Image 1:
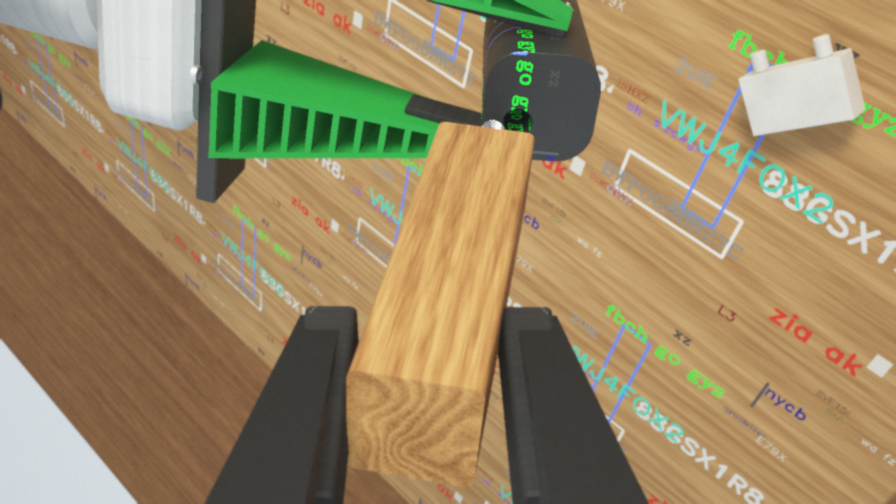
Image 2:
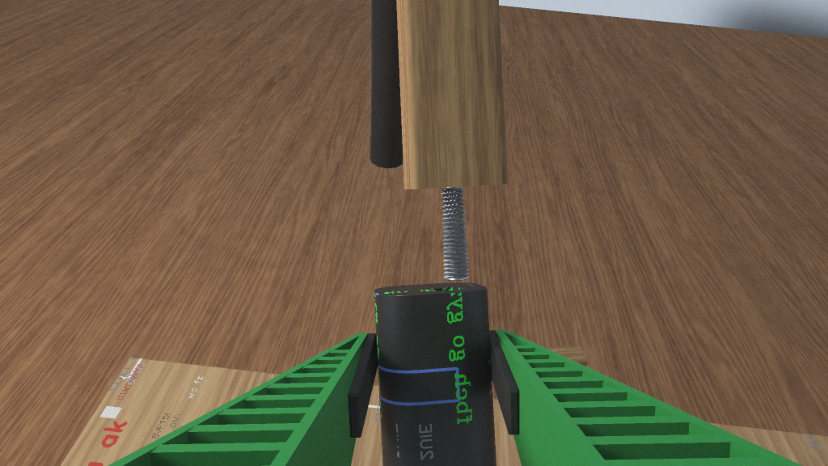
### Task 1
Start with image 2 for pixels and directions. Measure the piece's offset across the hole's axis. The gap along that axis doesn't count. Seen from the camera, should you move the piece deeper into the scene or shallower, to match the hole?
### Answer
Deeper
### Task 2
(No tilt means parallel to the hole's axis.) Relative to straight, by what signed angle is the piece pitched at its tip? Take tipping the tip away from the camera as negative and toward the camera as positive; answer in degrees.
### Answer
-7°
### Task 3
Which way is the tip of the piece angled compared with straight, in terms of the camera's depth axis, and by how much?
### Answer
Away from the camera, 7°
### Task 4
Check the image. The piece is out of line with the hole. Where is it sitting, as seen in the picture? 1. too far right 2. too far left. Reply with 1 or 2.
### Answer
1
